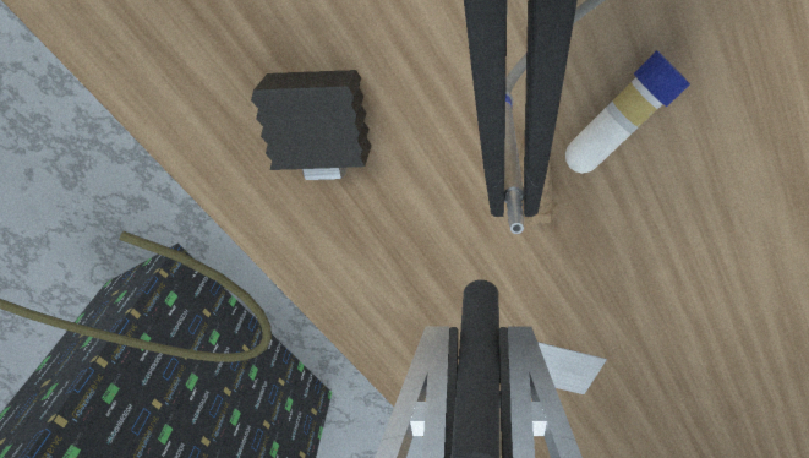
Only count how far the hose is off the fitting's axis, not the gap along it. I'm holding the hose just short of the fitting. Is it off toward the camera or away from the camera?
It's off toward the camera.
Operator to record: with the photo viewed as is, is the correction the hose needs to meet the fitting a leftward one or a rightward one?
Rightward
